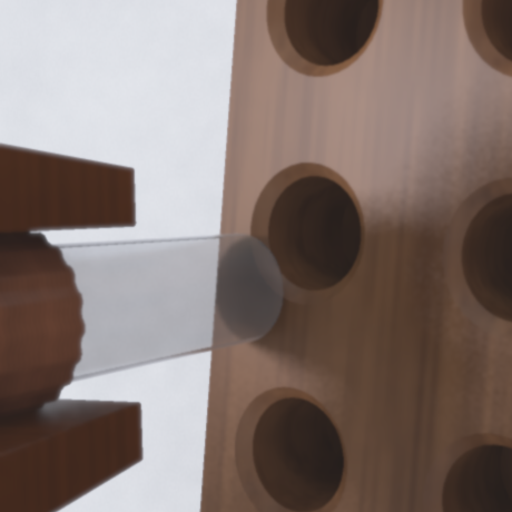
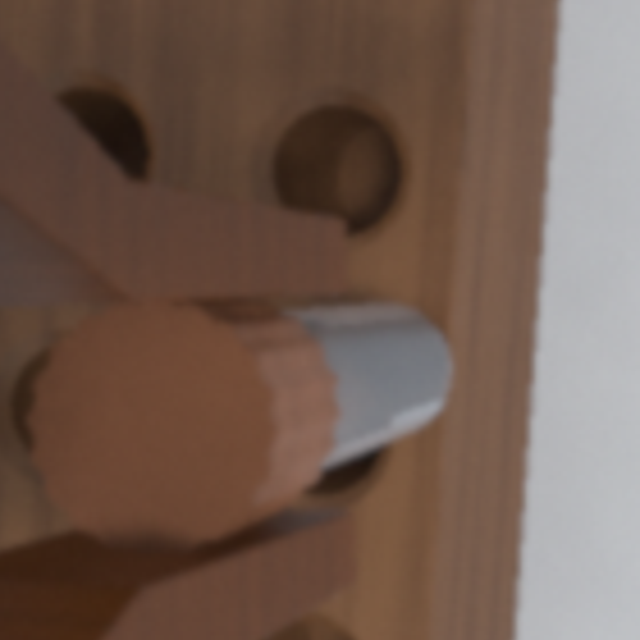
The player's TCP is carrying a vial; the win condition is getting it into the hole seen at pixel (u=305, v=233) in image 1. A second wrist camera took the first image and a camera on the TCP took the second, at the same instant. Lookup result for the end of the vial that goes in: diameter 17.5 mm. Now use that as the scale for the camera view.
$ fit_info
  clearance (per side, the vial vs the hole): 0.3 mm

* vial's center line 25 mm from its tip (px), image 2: [300, 390]
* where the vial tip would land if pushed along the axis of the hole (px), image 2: [393, 367]
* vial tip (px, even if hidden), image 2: [389, 369]

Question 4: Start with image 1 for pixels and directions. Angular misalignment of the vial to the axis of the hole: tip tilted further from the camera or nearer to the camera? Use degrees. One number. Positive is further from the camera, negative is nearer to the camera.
0.0

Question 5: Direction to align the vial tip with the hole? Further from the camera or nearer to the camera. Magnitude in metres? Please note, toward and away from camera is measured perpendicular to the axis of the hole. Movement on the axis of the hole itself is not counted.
0.0119 m nearer

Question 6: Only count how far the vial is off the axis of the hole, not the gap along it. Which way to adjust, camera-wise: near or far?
Near.
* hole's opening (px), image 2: [313, 432]
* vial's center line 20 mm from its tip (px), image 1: [147, 300]
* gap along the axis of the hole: 0.0013 m
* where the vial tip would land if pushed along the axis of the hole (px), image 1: [249, 286]
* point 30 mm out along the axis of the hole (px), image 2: [184, 483]
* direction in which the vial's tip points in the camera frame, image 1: [0.47, -0.02, 0.88]

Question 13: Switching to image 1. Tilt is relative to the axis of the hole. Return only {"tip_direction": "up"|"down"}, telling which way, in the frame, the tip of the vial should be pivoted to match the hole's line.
{"tip_direction": "down"}
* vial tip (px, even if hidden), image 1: [243, 287]

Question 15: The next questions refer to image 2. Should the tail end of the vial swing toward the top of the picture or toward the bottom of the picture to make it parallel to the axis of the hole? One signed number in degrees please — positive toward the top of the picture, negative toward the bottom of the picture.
-1.5

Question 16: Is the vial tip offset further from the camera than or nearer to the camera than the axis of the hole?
nearer
